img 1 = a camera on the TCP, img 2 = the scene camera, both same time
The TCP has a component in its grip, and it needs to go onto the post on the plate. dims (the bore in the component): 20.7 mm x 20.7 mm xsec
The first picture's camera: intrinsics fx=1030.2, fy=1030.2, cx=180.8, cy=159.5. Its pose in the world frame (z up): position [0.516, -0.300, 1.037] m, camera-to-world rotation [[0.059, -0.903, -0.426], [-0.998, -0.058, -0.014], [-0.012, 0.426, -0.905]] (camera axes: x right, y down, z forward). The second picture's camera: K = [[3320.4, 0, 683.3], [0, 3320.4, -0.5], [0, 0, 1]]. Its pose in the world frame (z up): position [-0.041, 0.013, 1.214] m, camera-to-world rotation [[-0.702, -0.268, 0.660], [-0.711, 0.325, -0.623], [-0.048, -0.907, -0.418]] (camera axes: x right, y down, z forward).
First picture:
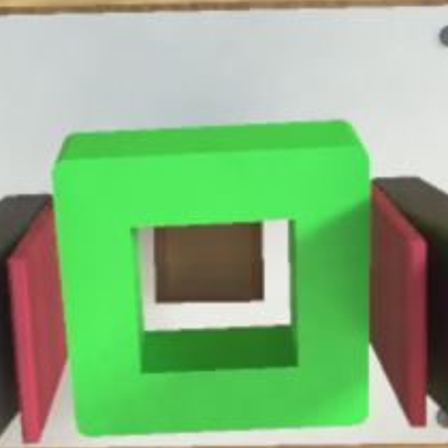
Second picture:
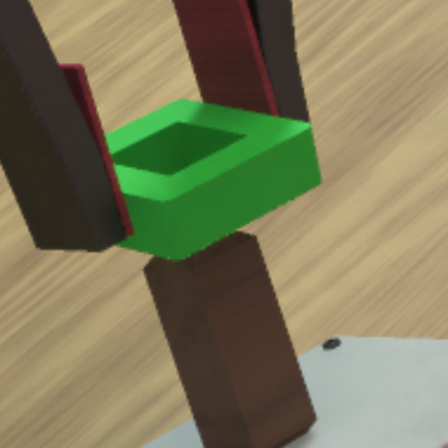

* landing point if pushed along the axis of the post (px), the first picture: x=213, y=249
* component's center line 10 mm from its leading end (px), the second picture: x=175, y=158
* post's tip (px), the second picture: x=196, y=243
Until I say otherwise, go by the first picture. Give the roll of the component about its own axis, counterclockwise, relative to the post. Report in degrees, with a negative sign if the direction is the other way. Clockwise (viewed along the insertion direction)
+2
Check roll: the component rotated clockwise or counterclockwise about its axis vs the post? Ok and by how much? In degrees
counterclockwise, 2°
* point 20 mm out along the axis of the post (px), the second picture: x=164, y=147
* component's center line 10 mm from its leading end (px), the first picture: x=215, y=291
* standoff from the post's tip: 8 mm
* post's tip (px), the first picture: x=208, y=252
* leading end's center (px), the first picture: x=214, y=260
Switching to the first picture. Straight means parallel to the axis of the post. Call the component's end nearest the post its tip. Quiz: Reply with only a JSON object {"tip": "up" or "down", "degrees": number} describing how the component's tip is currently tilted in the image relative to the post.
{"tip": "up", "degrees": 11}
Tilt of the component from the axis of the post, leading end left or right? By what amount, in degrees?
left, 1°
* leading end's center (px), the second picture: x=185, y=205
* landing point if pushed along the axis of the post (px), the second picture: x=197, y=241
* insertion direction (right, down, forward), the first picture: [0.02, -0.13, 0.99]
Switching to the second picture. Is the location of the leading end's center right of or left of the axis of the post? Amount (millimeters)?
0 mm
